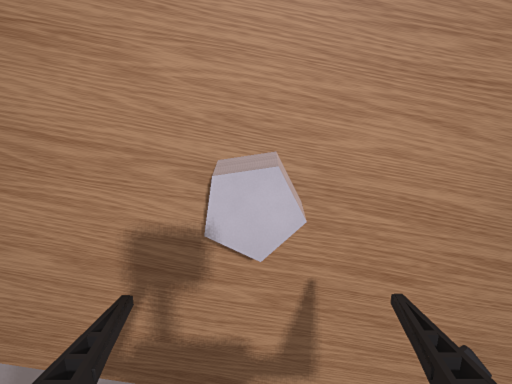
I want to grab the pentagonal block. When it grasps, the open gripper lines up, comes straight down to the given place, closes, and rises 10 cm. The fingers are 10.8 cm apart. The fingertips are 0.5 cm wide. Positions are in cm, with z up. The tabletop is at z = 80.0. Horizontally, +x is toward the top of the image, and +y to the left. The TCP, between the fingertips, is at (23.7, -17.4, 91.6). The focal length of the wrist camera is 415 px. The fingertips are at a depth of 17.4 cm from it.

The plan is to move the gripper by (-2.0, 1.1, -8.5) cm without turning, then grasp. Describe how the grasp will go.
A finger catches its edge, and pushes it aside.

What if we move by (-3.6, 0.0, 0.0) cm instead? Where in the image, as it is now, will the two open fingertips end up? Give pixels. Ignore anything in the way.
(141, 367) and (382, 366)

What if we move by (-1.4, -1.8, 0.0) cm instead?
(178, 328) and (429, 327)

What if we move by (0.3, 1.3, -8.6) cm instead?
(152, 214) and (328, 213)

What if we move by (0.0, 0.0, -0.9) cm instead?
(139, 287) and (384, 286)

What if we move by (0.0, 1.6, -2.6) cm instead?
(115, 268) and (340, 267)

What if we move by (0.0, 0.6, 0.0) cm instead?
(119, 299) and (376, 298)

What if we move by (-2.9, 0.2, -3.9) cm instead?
(155, 303) and (359, 302)
